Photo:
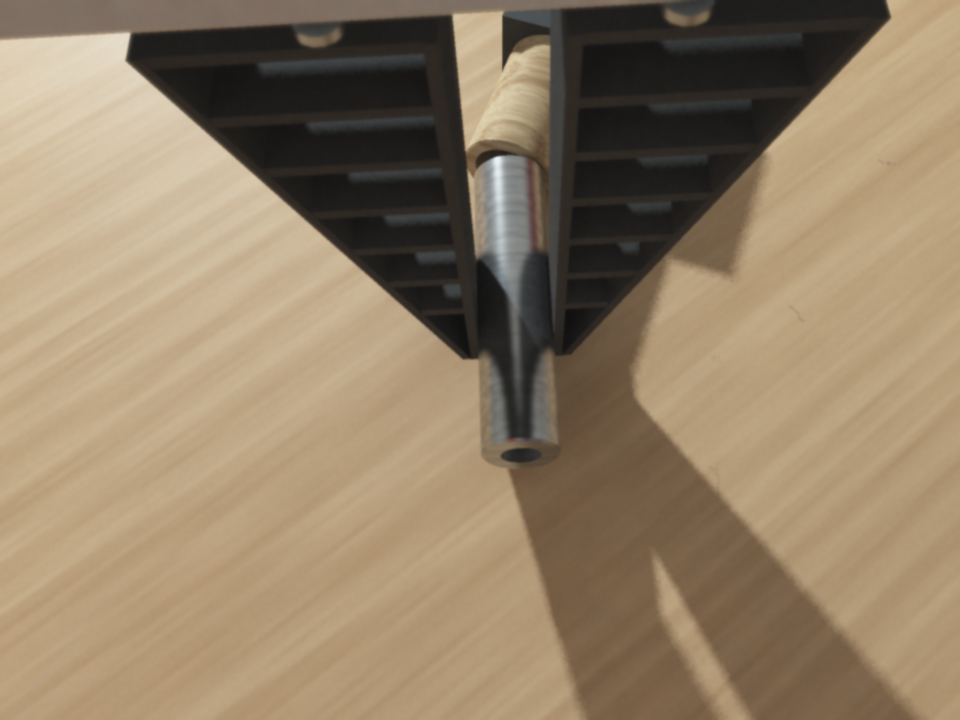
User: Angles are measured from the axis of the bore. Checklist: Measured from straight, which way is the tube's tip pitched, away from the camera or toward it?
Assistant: The tip is pitched 6° away from the camera.
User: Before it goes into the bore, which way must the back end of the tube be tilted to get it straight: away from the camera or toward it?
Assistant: The back end must be tilted 6° away from the camera.
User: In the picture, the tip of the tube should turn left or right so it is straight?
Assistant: right
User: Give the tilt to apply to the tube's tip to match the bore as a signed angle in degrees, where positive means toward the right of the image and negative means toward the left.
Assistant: +20°
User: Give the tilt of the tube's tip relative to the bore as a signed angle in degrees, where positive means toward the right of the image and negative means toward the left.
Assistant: -20°
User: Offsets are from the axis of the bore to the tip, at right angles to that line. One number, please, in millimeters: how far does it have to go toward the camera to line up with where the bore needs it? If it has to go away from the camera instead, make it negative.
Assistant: -2.4 mm
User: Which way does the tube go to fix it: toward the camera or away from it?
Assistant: Away from the camera, 2.4 mm.
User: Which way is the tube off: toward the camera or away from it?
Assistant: Toward the camera, 2.4 mm.
